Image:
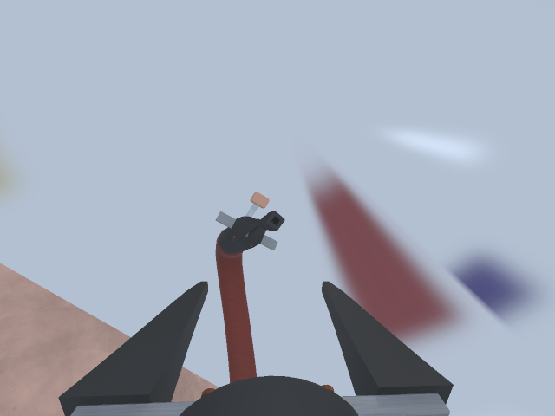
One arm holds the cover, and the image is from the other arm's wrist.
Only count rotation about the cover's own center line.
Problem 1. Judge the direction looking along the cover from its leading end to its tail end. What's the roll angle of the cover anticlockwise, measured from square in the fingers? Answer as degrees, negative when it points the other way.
-11

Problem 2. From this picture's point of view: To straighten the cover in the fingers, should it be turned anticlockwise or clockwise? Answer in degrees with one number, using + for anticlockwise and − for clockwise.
11

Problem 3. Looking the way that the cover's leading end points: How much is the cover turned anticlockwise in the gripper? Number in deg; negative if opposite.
11

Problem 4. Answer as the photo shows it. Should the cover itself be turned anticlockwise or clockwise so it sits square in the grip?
anticlockwise
